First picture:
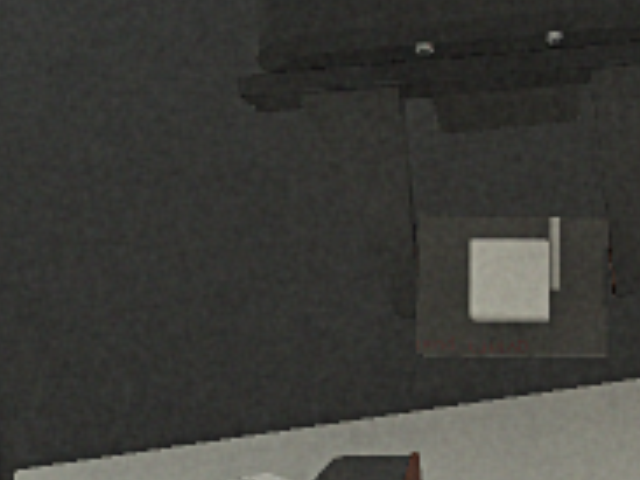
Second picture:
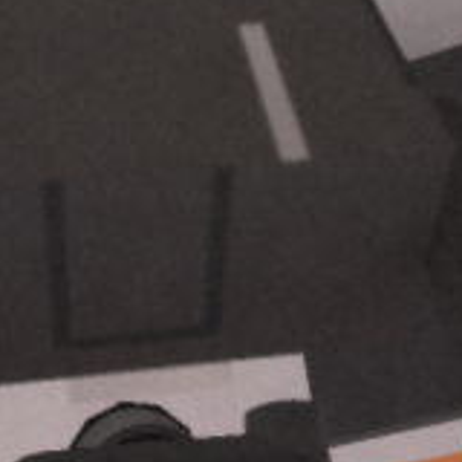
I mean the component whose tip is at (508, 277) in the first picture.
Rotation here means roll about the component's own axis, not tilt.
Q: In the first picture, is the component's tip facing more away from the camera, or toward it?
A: toward
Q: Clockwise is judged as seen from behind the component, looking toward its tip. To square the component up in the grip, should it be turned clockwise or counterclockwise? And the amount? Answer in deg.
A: clockwise, 6.7°
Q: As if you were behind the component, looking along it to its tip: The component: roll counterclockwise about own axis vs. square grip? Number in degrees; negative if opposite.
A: 6.7
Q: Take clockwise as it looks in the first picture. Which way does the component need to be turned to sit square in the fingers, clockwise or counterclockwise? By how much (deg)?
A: counterclockwise, 6.7°
